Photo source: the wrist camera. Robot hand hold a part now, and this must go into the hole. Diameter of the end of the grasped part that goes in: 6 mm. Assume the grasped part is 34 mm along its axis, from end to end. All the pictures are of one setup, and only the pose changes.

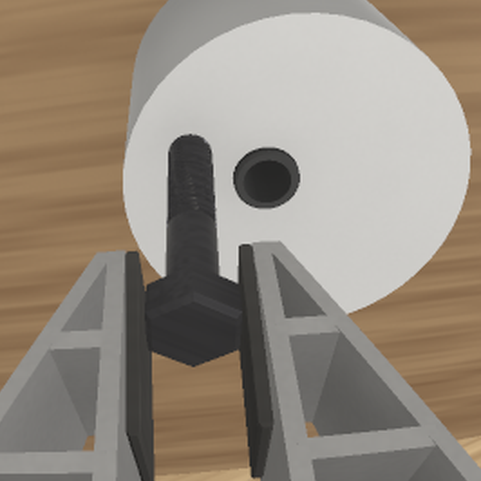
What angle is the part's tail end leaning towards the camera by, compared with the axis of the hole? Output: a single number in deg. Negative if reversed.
-4.9
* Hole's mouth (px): (267, 181)
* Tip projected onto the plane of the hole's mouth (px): (190, 150)

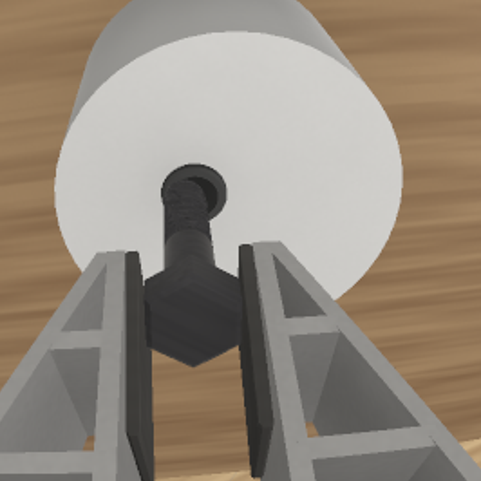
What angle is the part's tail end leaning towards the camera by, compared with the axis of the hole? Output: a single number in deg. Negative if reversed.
9.2
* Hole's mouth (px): (194, 197)
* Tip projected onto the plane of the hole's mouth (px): (184, 191)

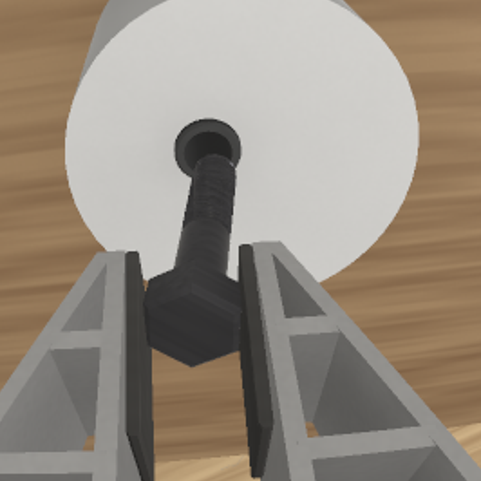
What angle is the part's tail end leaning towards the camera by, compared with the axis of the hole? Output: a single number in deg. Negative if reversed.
2.1
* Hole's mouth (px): (208, 153)
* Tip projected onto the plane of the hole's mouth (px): (213, 162)

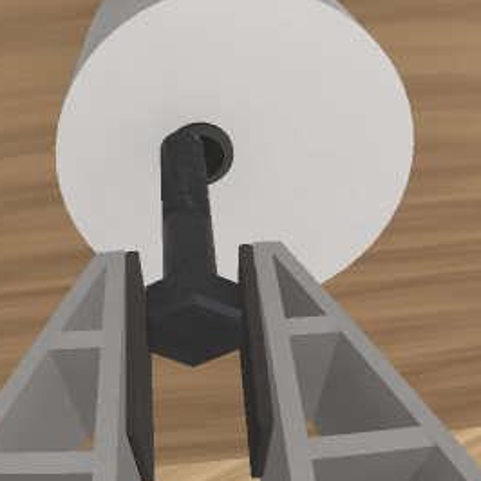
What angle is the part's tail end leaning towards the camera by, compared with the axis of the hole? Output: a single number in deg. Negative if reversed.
-6.8
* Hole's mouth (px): (200, 157)
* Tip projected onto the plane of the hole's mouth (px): (181, 142)

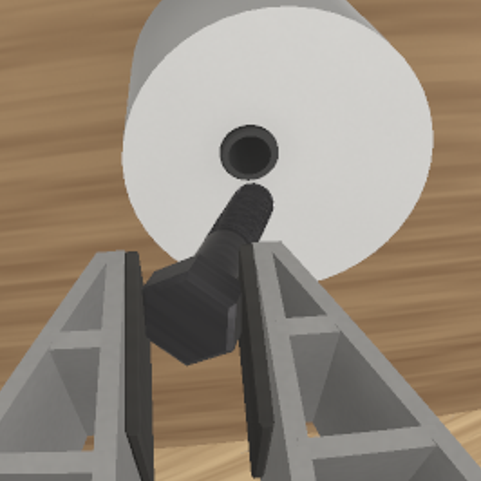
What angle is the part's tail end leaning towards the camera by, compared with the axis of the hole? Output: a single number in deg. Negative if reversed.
13.8
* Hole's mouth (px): (249, 155)
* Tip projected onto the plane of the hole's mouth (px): (242, 152)

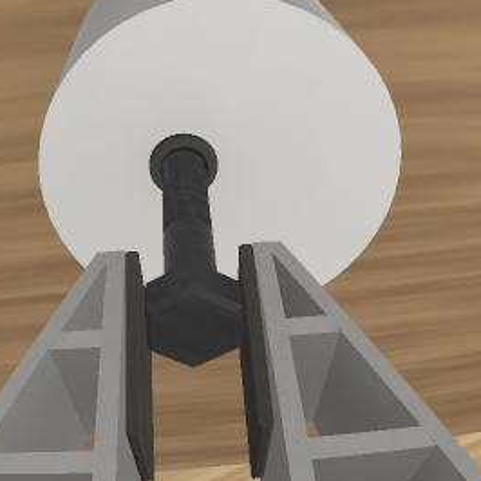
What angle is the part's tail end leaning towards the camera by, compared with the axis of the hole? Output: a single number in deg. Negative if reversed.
0.0
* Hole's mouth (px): (183, 169)
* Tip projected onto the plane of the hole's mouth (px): (183, 169)

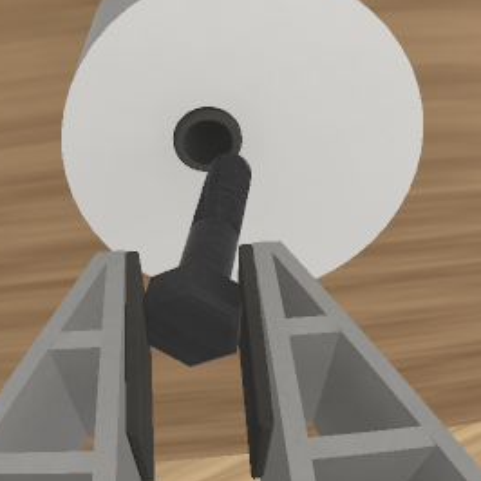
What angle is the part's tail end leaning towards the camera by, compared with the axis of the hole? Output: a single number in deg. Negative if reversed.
2.3
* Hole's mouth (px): (208, 142)
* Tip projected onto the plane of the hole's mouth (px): (229, 164)

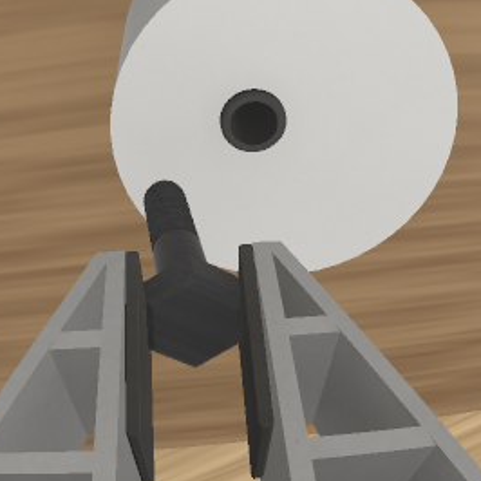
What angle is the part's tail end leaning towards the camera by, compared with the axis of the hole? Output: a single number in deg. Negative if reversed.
8.5
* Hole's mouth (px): (254, 123)
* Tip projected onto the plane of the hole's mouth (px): (164, 179)
